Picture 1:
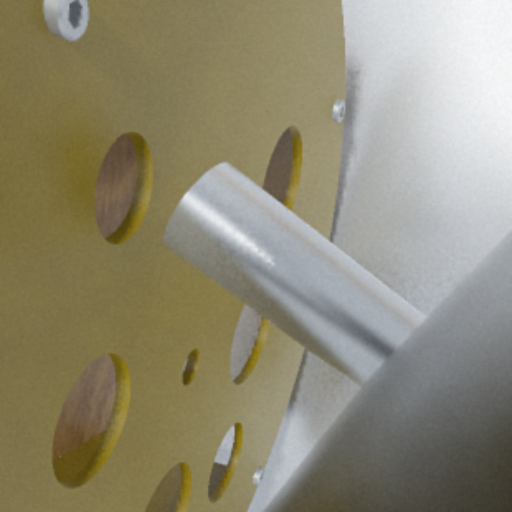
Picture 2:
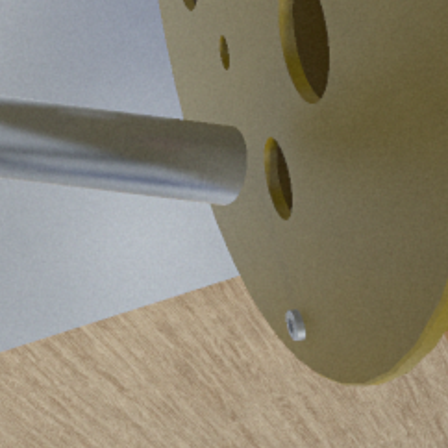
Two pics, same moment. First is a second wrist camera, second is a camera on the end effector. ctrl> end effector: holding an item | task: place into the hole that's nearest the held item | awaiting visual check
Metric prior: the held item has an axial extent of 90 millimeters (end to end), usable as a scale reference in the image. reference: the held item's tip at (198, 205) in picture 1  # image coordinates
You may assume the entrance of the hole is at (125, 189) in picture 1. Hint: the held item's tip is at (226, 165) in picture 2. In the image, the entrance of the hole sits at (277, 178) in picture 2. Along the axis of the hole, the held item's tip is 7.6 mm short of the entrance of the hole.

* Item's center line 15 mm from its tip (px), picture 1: (291, 275)
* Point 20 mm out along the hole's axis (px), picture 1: (276, 239)
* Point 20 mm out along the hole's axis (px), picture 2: (162, 192)
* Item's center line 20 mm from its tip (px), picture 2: (121, 152)
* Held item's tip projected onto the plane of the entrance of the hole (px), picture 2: (269, 159)
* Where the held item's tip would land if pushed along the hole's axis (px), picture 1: (142, 186)

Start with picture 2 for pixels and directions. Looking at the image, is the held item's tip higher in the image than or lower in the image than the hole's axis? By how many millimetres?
3 mm higher

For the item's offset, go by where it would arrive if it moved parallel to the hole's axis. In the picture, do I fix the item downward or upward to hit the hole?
Fix it downward in the picture.

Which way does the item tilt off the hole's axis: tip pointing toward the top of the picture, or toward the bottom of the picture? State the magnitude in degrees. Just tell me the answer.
13.3° down

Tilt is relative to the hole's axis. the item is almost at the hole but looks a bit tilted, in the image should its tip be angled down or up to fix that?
its tip should be angled up.

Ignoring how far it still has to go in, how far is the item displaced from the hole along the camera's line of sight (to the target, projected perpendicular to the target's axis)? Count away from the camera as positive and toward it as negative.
+3 mm

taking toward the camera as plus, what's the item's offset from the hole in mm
-3 mm

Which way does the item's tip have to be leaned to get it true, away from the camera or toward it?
Toward

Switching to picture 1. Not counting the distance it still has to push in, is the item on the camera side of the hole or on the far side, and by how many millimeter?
On the far side, 5 mm.

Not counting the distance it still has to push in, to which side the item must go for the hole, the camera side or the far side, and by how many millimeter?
To the camera side, 5 mm.
